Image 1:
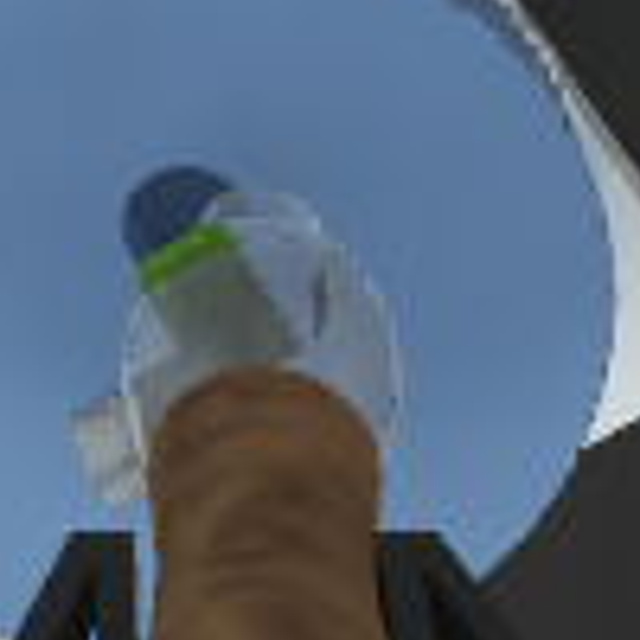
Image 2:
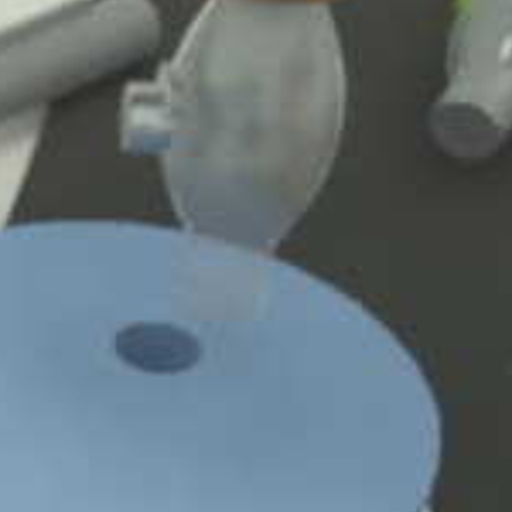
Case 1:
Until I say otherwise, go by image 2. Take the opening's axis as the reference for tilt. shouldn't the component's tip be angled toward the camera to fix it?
no
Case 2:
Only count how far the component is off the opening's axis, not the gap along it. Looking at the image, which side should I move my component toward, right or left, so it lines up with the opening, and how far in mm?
Left, 6.4 mm
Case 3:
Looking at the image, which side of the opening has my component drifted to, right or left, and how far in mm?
Right, 6.4 mm
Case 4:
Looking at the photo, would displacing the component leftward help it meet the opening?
Yes
